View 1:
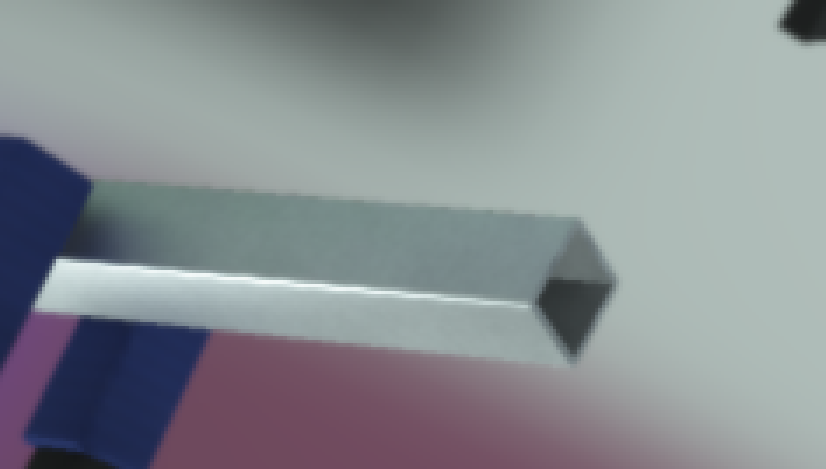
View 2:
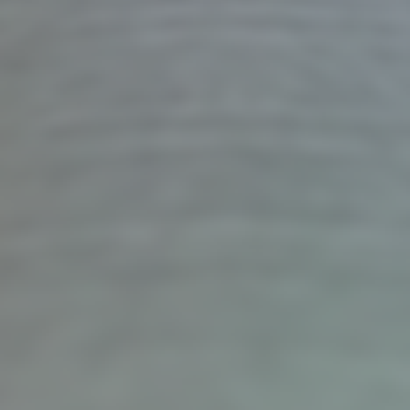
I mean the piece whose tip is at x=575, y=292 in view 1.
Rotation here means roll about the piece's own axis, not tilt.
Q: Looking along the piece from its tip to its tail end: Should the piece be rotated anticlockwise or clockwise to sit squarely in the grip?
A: Anticlockwise
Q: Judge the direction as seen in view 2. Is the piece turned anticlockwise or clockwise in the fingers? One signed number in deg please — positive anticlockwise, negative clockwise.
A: 14
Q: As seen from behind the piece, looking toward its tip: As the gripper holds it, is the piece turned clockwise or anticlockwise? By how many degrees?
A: Anticlockwise, 14 deg
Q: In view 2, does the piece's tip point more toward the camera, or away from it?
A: Away
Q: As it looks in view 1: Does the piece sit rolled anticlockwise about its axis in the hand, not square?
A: No
